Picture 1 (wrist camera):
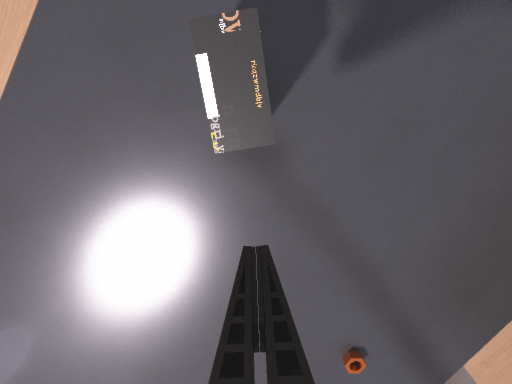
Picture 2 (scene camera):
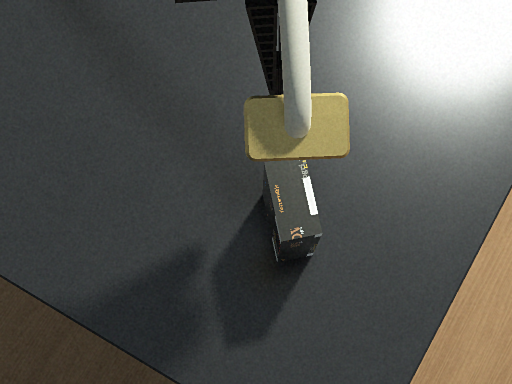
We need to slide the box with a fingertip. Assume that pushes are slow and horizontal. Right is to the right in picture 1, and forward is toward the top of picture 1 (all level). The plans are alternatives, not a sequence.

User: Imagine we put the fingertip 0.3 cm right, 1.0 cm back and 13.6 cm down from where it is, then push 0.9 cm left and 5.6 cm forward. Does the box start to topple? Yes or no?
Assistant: No

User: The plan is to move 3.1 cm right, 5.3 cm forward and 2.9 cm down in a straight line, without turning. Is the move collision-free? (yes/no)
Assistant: yes

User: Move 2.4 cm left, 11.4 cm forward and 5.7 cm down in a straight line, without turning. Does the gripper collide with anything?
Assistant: Yes.

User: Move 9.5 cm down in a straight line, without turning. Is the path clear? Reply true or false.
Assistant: true

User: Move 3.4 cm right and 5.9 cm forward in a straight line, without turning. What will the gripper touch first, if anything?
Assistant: Nothing
